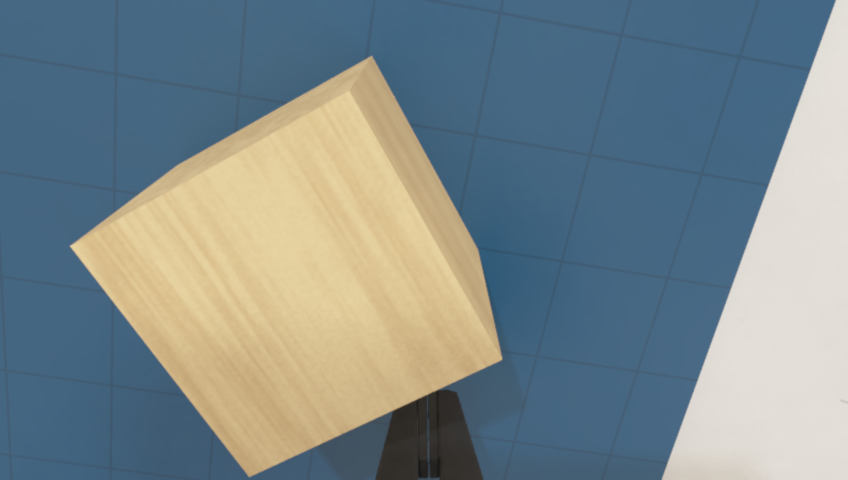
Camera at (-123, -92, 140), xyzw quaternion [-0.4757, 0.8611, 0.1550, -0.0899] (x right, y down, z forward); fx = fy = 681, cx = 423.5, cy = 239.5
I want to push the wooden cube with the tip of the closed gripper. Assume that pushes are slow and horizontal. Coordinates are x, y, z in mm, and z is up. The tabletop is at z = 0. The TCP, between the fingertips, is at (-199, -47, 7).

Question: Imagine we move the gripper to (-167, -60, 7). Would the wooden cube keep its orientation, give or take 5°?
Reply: No.
